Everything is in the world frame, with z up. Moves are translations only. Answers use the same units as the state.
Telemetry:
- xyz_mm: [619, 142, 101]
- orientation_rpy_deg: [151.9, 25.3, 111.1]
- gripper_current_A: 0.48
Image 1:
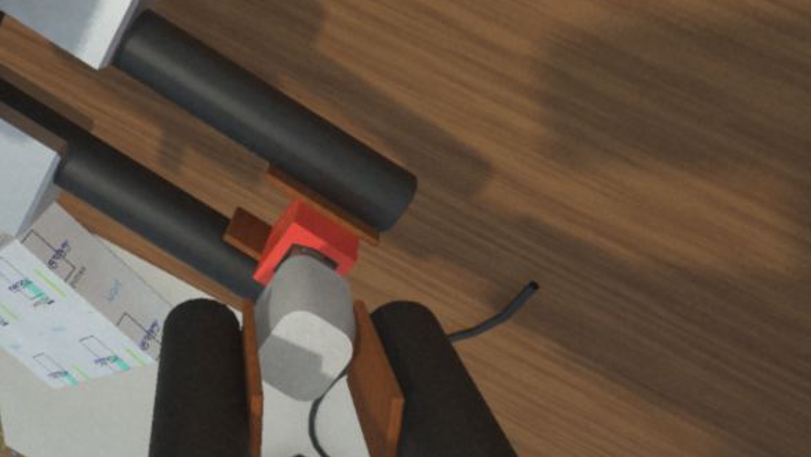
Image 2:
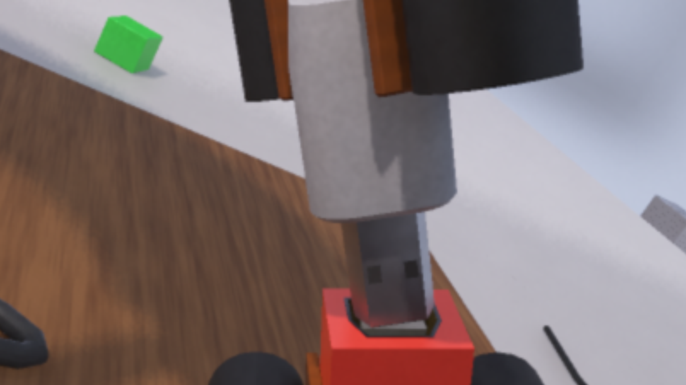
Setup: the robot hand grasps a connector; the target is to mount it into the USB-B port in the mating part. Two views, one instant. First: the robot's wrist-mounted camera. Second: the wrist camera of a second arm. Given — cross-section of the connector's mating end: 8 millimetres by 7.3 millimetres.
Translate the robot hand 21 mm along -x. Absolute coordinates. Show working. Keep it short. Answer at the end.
Now at [619, 142, 101]
Move by [-21, 0, 0]
x: 619 - 21 = 598
y: 142 + 0 = 142
z: 101 + 0 = 101
Final answer: [598, 142, 101]
